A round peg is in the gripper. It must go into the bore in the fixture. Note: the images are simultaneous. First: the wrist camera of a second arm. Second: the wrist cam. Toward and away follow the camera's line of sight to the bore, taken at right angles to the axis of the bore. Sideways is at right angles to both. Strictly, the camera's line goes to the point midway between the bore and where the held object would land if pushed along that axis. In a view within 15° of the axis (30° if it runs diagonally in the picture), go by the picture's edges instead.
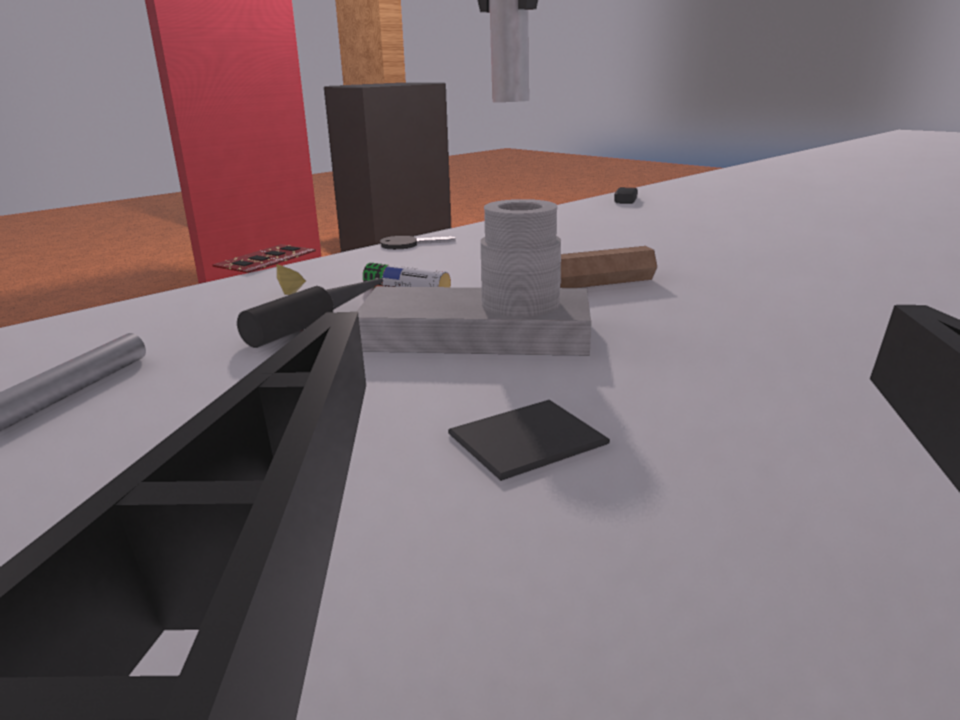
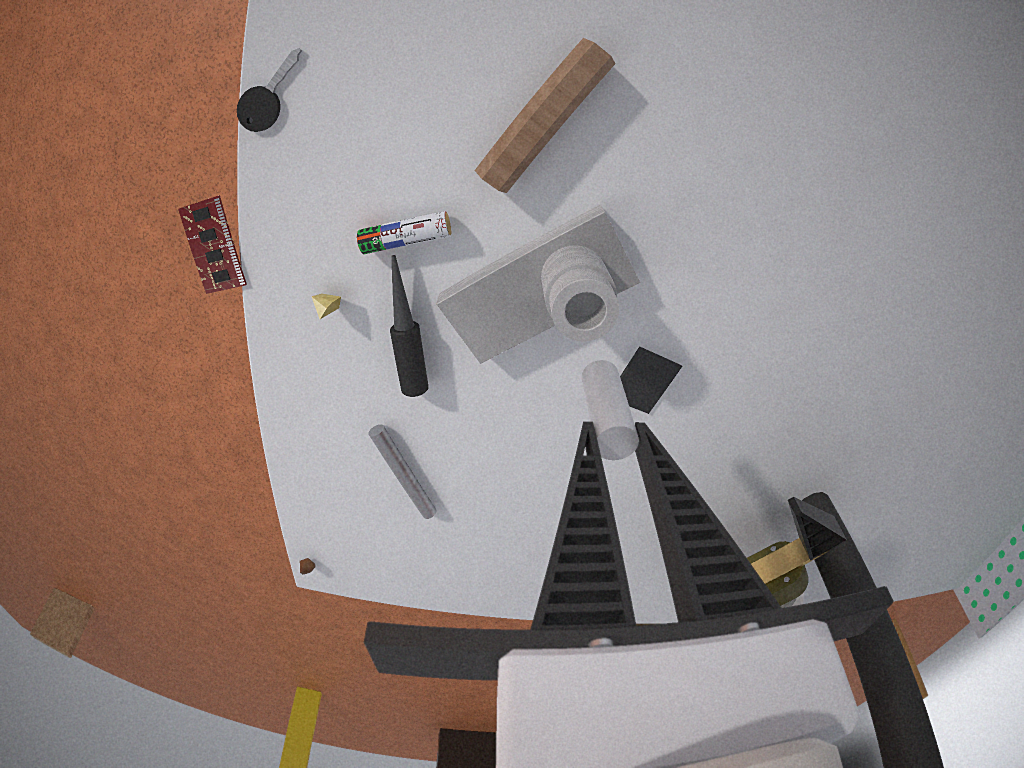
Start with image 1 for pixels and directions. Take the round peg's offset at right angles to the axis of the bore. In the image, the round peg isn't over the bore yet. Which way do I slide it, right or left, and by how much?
Right, 3.9 mm
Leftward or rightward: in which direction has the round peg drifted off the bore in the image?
Leftward
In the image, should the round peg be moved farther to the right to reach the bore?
Yes
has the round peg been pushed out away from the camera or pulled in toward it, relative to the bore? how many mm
pulled in toward the camera, 6.3 mm
